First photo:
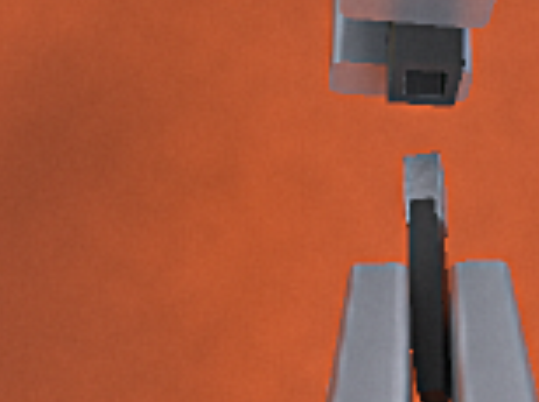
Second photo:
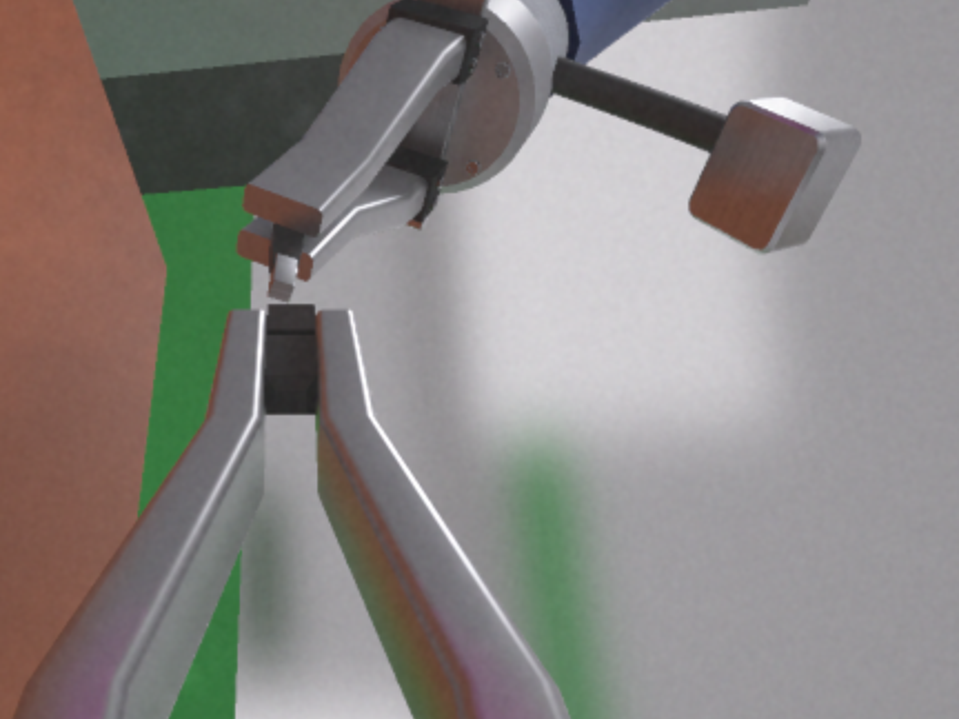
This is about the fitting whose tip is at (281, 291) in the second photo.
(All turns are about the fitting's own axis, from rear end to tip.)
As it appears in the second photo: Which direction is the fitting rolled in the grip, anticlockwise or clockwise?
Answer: Clockwise
